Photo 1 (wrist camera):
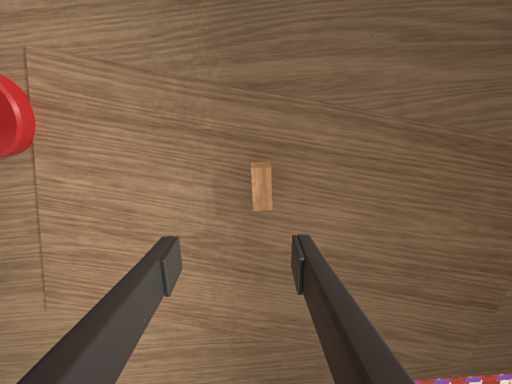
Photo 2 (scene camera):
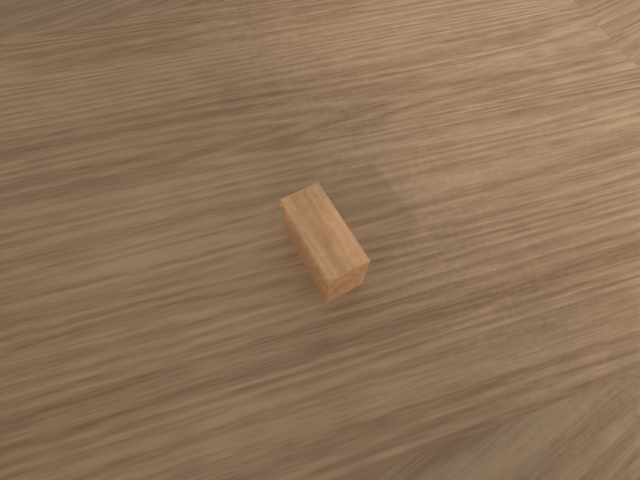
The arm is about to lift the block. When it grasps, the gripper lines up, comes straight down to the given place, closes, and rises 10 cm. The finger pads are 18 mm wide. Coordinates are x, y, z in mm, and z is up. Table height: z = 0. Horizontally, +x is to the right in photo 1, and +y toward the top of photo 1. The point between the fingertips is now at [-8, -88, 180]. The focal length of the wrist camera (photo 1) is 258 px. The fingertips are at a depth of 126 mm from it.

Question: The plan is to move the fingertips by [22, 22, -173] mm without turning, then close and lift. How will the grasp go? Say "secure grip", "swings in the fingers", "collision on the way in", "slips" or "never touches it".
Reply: never touches it

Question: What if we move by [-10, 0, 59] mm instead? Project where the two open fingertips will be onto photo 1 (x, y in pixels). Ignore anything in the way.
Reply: [85, 368] and [286, 365]

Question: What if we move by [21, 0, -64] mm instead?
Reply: [233, 206] and [307, 205]
